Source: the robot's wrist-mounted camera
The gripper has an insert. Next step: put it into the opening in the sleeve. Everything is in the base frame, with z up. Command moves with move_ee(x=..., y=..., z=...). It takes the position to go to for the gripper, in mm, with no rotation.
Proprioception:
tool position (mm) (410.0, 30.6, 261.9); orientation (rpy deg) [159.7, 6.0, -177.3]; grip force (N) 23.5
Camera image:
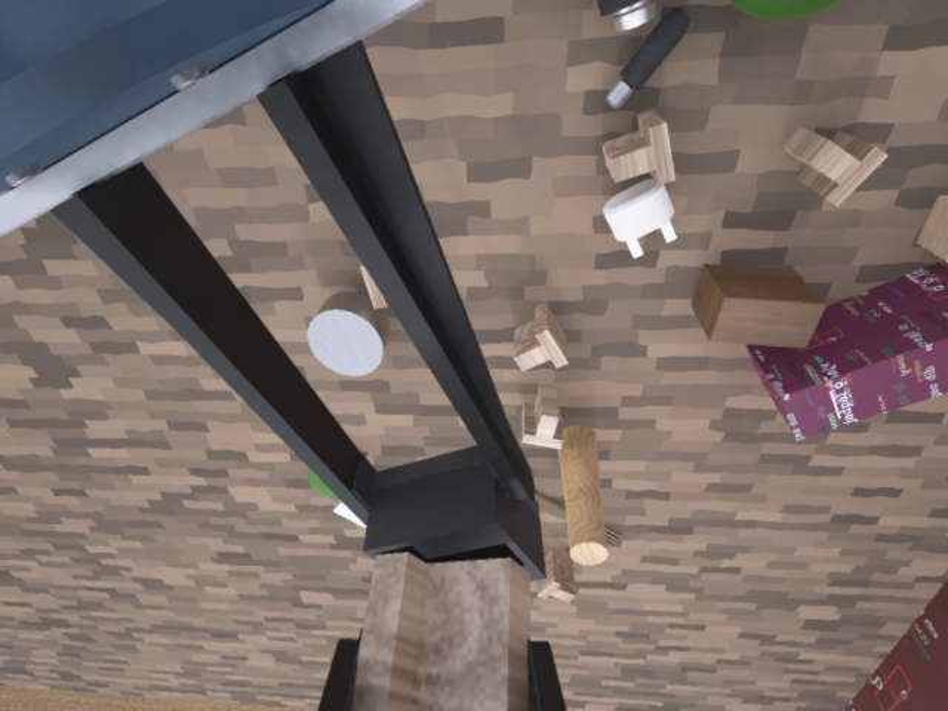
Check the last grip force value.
23.5 N
